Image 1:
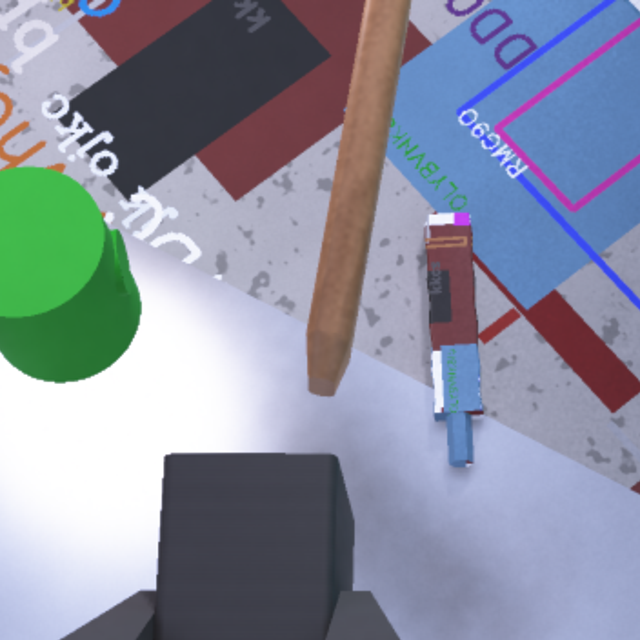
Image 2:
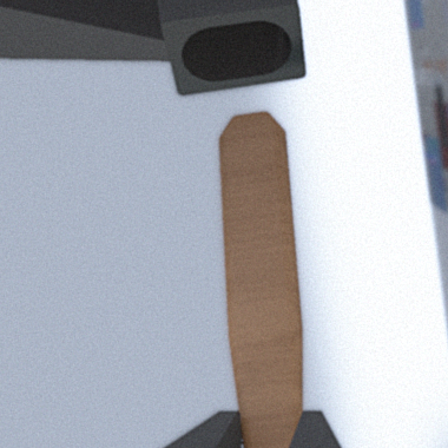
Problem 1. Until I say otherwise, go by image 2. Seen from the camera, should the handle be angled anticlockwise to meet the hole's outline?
No
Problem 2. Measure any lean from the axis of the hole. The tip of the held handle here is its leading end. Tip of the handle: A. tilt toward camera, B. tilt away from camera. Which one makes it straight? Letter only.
B
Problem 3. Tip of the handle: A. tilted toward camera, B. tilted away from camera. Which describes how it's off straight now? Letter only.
A
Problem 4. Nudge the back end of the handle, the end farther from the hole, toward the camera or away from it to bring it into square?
Toward the camera
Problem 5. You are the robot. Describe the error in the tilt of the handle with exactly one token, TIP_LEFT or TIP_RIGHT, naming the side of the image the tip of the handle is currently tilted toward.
TIP_RIGHT
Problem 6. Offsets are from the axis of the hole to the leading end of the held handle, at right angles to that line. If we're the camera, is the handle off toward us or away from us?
away from us
